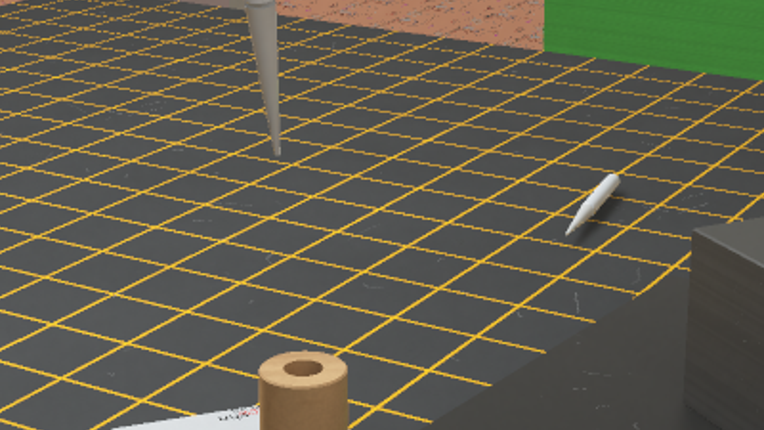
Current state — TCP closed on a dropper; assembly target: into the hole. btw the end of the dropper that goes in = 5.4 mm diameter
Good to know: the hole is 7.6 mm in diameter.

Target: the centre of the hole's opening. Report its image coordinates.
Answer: (303, 368)
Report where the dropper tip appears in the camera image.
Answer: (277, 154)
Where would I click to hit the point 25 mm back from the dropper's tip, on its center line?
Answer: (262, 22)
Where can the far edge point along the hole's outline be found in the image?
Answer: (303, 359)
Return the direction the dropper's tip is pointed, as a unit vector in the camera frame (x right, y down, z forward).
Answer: [0.07, 0.92, 0.40]
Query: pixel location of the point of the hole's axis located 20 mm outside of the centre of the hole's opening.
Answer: (302, 268)
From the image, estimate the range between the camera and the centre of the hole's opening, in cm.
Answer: 32.9 cm
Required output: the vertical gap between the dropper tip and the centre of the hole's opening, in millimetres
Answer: 44.1 mm
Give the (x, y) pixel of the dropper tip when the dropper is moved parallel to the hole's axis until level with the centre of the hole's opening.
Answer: (281, 382)
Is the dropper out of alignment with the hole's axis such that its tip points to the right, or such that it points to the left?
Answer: Right
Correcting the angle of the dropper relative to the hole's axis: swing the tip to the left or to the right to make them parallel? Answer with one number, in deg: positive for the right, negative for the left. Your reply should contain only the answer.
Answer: -5.0
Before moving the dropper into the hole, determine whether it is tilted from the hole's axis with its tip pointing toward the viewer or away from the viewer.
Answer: Away
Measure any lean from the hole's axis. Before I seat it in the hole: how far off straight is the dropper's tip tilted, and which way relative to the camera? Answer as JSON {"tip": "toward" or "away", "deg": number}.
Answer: {"tip": "away", "deg": 6.7}
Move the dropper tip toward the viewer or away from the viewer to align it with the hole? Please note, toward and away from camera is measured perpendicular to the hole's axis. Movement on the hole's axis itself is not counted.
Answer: Away
